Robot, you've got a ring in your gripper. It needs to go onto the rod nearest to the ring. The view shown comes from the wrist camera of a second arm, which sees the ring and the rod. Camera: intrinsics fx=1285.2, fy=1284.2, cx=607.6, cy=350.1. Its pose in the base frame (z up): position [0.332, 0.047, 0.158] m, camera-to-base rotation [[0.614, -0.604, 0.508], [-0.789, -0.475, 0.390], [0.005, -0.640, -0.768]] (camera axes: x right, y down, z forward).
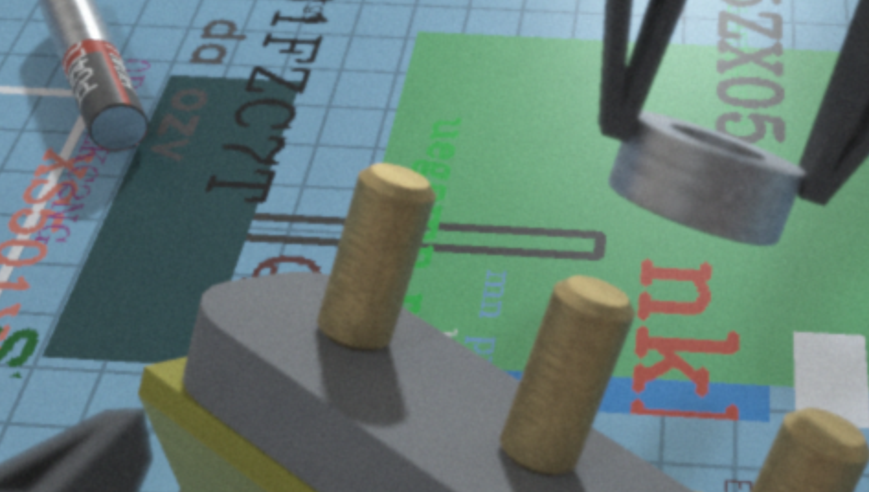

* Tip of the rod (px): (598, 290)
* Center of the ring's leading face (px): (692, 212)
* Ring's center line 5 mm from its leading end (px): (709, 166)
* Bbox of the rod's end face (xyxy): [568, 275, 628, 306]
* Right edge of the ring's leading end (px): (777, 242)
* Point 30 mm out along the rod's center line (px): (696, 29)
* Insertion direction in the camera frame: [-0.33, 0.86, 0.38]
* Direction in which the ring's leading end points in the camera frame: [-0.32, 0.90, 0.29]
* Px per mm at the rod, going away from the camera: 3.1
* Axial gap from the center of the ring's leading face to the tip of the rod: 13.1 mm
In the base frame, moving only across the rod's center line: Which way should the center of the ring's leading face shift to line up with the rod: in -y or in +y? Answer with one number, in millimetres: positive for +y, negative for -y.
7.3
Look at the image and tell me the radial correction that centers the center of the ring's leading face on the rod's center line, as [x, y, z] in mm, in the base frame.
[0.7, 7.3, -0.4]
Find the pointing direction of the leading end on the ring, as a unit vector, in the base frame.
[-0.60, -0.06, -0.80]
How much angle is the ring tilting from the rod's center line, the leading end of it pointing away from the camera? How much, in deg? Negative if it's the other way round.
-5.5
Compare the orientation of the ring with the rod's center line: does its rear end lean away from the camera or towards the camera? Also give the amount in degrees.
5.5° away
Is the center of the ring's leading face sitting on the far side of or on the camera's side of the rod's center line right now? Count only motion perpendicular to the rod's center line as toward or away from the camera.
Camera's side
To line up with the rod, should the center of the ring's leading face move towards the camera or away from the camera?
Away
